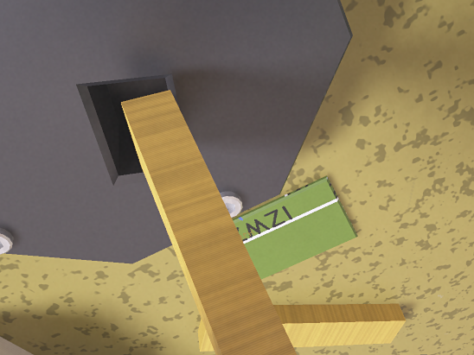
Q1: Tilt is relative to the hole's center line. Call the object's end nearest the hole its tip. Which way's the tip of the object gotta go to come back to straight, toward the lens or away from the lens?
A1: Away
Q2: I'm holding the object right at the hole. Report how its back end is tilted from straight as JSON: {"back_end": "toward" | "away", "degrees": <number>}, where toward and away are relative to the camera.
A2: {"back_end": "away", "degrees": 7.0}
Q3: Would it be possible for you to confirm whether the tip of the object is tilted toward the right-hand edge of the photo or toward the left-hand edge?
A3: It is tilted toward the left-hand edge.
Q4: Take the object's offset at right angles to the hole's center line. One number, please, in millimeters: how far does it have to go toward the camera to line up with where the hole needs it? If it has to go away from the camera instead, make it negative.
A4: -5.1 mm
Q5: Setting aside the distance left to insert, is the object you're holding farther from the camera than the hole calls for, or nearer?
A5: Nearer
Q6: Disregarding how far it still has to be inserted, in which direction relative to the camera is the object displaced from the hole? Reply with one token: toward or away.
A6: toward
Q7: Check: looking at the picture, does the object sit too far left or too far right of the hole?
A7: Too far right
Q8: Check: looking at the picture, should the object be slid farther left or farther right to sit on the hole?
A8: Farther left
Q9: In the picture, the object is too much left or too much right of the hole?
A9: Too much right
